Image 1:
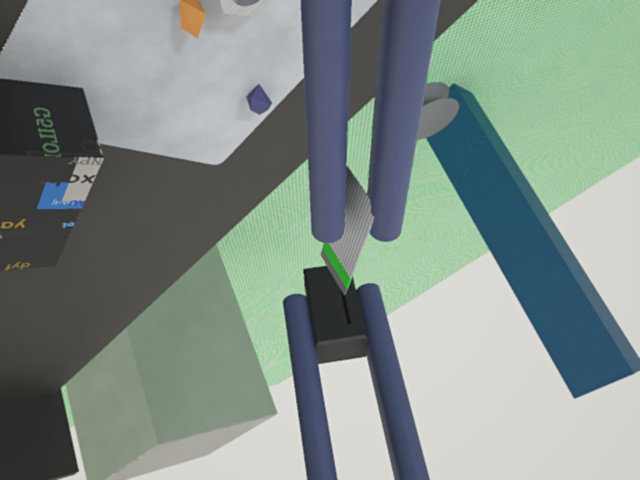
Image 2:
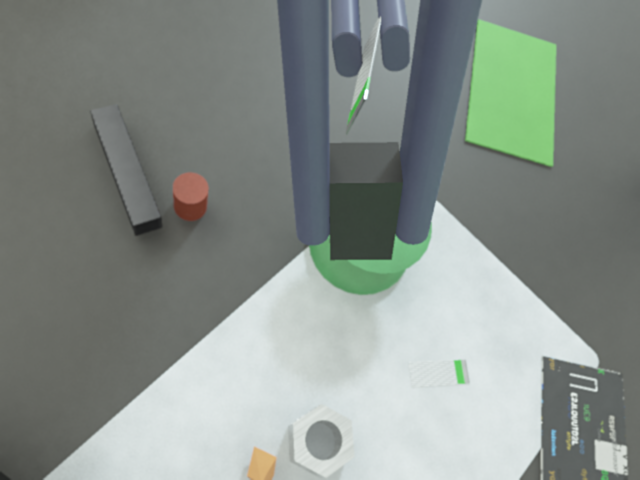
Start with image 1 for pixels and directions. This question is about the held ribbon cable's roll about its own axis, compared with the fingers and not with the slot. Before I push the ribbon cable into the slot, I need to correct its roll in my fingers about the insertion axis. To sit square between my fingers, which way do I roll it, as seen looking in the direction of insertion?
Clockwise
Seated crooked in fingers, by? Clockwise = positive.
-27°
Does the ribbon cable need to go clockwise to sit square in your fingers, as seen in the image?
Yes
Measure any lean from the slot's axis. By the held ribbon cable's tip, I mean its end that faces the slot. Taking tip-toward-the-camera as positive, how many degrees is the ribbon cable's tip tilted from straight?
-2 degrees
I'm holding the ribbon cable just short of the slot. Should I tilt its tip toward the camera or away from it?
Toward the camera.
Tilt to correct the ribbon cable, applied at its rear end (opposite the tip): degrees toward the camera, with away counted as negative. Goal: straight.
-2°
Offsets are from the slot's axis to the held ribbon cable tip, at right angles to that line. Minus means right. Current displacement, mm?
4 mm
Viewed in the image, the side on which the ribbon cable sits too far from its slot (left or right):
Left
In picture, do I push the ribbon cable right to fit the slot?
Yes
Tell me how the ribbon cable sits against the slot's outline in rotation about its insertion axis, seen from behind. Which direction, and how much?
Counterclockwise, 19 degrees
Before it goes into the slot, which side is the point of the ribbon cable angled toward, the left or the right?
It's angled toward the left.
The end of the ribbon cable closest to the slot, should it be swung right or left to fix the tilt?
It should be swung right.
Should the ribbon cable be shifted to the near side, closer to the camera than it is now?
No
